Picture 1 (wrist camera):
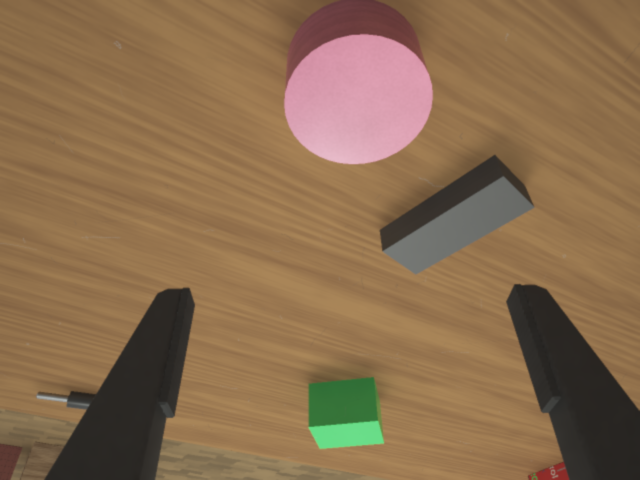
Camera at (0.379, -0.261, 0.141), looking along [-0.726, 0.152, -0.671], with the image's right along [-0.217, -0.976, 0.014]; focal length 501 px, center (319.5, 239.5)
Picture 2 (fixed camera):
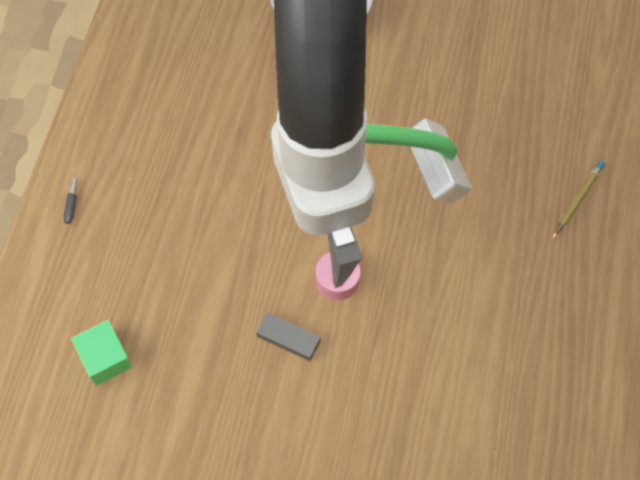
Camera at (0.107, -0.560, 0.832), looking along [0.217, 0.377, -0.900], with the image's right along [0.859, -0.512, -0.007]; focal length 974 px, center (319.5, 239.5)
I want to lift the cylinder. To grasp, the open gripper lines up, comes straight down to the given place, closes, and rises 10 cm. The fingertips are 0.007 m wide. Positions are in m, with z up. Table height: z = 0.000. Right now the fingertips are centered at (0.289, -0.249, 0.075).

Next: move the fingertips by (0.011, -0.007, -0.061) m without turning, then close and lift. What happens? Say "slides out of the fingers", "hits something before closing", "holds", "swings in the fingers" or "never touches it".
holds

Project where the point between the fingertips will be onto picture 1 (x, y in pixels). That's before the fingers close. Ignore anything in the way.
(355, 92)

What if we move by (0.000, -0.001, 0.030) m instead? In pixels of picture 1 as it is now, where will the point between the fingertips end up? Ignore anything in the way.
(367, 426)

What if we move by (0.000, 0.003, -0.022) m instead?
(336, 222)
